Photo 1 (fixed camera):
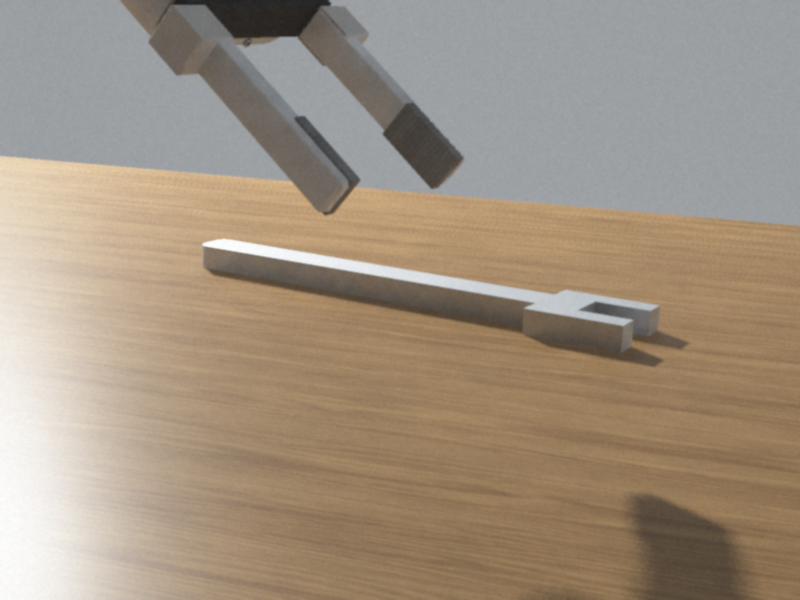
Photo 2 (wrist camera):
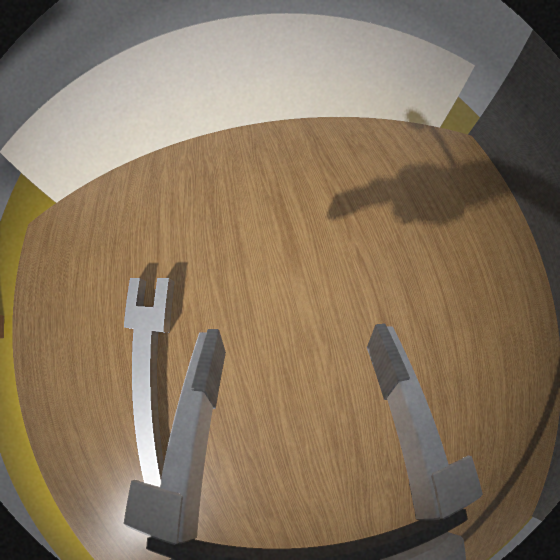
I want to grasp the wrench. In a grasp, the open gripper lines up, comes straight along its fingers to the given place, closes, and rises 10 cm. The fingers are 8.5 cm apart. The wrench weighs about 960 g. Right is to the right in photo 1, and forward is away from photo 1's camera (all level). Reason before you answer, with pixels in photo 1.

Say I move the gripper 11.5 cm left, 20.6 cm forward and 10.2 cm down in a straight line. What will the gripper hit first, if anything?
Path of the gripper's tip: (399, 185) to (208, 290)
Height above the table: 9.6 cm to -0.6 cm
After 19.8 cm, a finger hits the wrench at (289, 260).
Answer: The wrench
